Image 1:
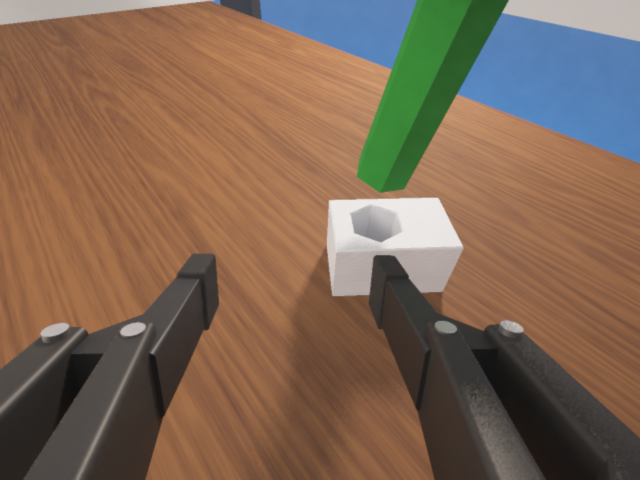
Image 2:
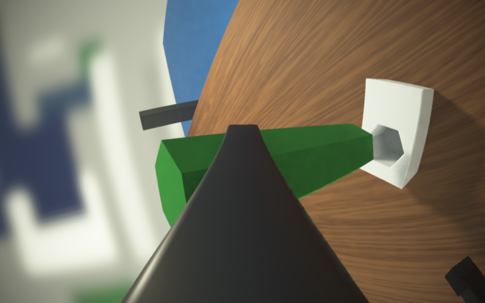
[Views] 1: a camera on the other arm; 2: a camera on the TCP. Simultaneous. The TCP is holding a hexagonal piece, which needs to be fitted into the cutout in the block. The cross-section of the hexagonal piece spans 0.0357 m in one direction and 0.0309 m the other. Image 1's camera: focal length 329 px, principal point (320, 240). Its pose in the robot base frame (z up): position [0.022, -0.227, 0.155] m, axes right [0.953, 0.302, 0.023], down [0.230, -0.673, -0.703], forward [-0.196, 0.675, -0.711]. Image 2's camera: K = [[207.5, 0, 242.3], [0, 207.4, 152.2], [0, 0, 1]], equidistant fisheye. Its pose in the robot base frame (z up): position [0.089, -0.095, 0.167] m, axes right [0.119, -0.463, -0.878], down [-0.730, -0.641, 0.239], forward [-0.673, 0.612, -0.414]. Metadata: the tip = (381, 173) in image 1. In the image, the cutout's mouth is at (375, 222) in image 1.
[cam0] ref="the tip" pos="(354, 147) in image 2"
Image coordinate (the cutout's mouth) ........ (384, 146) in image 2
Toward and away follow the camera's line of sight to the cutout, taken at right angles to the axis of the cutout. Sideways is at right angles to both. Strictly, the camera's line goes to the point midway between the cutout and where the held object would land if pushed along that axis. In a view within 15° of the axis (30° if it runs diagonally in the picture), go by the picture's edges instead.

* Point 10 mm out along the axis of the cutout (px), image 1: (378, 210)
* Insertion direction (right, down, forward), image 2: [0.88, -0.24, 0.41]

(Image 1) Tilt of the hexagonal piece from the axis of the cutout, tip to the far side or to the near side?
Far side

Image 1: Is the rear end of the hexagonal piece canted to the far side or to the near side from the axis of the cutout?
Near side
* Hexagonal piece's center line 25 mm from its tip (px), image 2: (339, 151)

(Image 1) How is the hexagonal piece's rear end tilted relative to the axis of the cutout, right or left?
Right

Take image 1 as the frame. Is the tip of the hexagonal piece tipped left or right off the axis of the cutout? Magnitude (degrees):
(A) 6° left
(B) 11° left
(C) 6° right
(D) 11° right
B
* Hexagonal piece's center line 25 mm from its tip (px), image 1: (395, 141)
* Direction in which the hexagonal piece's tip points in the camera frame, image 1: [-0.19, 0.59, 0.78]
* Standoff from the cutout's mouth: 29 mm
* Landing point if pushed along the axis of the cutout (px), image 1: (374, 209)
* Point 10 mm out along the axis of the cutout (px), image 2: (379, 149)

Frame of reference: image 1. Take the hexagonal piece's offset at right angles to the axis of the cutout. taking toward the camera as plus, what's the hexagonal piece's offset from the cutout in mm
-13 mm
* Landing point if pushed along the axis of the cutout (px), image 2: (371, 139)

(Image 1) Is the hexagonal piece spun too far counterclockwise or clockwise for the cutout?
Clockwise

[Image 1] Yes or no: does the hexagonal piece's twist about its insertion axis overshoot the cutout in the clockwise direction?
Yes

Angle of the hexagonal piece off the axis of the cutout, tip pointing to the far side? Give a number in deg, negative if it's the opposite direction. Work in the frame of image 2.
12

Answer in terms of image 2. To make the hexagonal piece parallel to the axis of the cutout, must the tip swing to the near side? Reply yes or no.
Yes
